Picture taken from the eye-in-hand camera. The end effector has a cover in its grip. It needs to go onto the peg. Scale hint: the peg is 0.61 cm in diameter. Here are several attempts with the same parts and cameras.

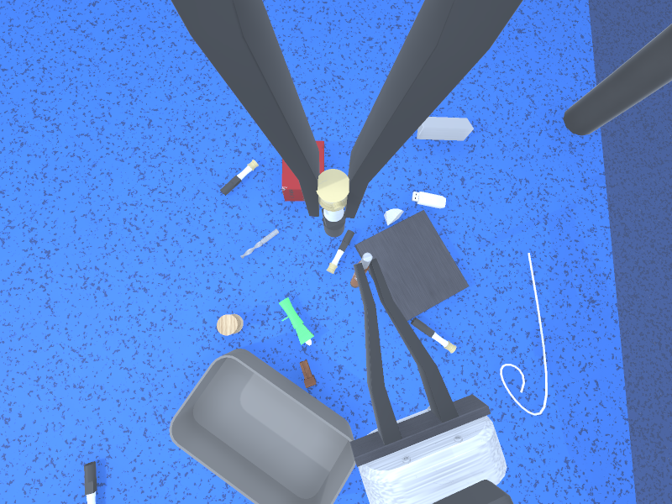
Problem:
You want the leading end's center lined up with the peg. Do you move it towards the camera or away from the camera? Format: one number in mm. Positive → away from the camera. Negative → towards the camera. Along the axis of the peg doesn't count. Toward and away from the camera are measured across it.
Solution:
-3
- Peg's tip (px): [367, 257]
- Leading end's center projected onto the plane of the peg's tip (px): [333, 242]
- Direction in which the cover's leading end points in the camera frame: [0.02, 0.14, 0.99]

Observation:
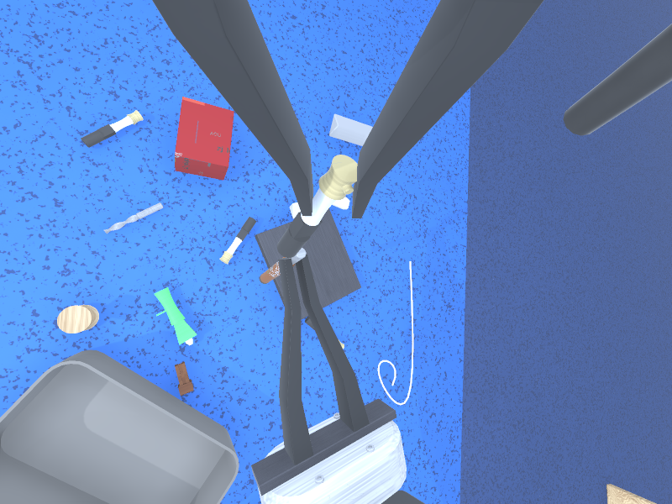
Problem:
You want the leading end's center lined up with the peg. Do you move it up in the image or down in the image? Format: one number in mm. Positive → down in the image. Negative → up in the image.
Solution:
1
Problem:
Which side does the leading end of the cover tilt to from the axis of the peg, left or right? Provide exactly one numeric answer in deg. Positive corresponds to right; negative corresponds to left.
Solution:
-3
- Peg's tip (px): [301, 252]
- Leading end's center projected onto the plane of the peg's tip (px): [285, 249]
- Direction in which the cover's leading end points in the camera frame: [-0.43, 0.43, 0.79]

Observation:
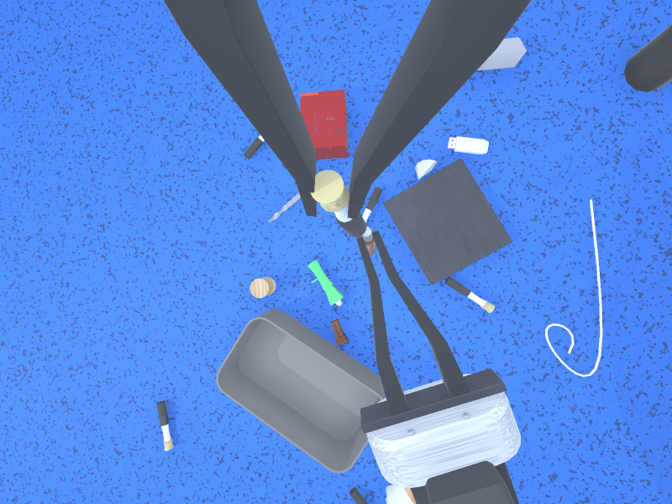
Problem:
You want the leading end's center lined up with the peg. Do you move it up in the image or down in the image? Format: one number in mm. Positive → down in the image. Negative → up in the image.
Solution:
0
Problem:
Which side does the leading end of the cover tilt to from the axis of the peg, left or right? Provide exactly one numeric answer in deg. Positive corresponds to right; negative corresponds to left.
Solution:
5
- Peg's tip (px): [366, 231]
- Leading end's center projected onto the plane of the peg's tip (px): [357, 231]
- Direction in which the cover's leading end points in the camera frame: [0.24, 0.14, 0.96]

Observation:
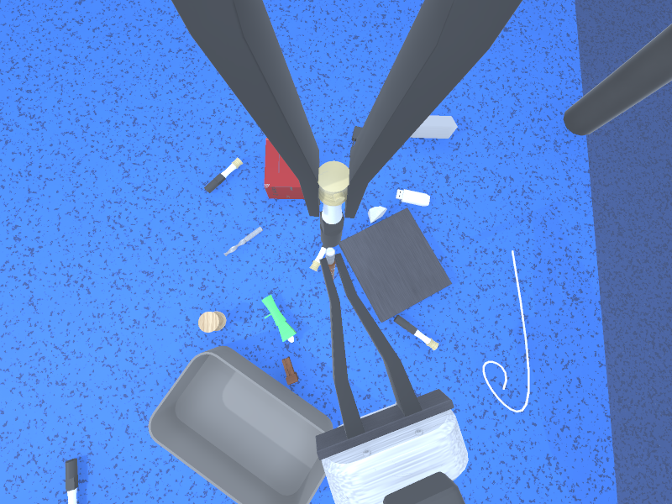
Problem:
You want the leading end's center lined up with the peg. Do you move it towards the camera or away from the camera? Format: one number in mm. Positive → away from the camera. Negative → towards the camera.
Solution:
0
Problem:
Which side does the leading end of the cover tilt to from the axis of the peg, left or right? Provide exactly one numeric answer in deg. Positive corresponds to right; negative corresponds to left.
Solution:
0
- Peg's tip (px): [330, 251]
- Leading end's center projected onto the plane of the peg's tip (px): [330, 251]
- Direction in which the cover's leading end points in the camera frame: [-0.01, 0.28, 0.96]

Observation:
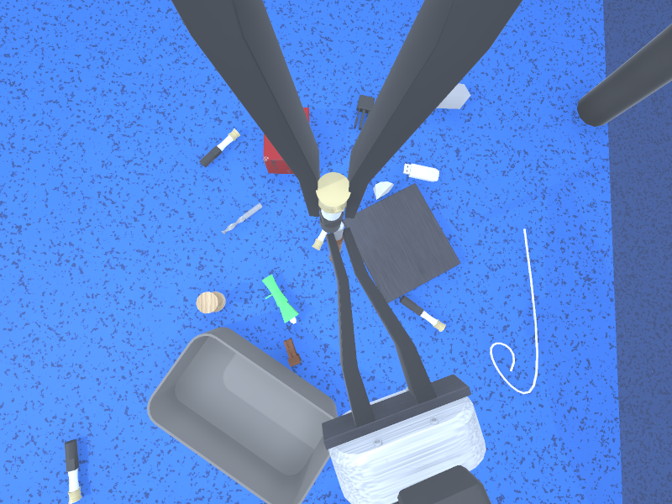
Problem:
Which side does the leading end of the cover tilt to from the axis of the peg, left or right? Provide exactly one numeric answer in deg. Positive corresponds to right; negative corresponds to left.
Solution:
-1
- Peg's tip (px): [338, 225]
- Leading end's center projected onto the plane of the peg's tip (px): [330, 225]
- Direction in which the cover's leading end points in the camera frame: [-0.01, 0.09, 1.00]

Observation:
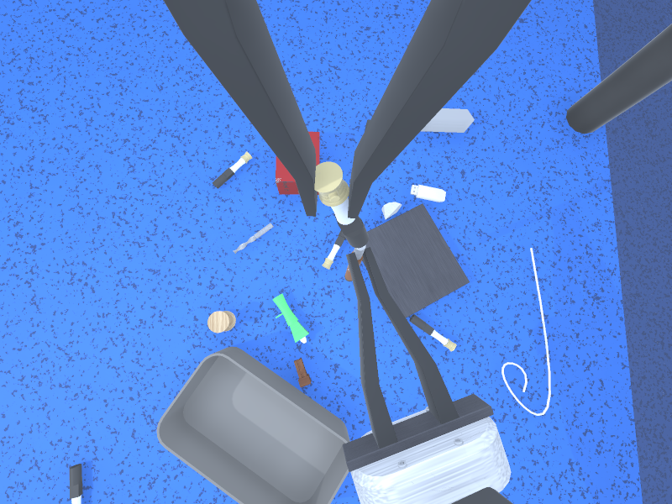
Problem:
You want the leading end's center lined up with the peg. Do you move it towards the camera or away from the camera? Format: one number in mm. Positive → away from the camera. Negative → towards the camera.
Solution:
1
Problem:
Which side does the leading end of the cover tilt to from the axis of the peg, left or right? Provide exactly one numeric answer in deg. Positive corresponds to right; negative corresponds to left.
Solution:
15
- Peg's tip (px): [360, 245]
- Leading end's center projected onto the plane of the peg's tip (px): [356, 245]
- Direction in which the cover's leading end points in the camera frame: [0.26, 0.29, 0.92]

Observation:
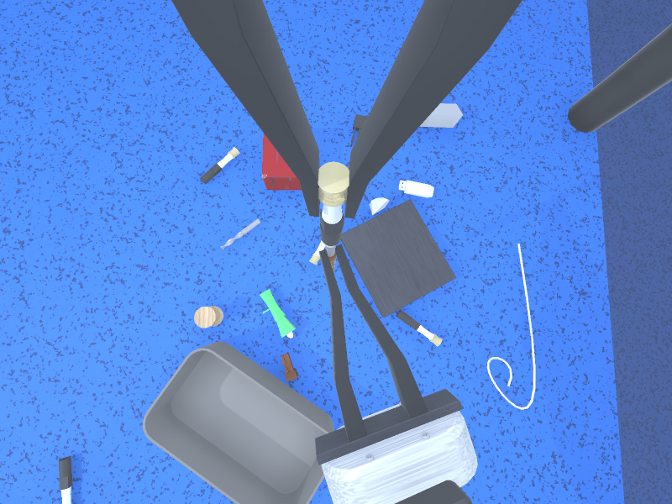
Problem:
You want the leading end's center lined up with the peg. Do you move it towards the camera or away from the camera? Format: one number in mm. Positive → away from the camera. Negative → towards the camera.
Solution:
0
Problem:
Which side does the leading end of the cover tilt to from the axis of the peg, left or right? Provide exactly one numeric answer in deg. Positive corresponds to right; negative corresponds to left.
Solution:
0
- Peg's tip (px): [330, 242]
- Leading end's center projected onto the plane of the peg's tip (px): [330, 242]
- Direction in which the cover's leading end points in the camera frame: [-0.01, 0.27, 0.96]
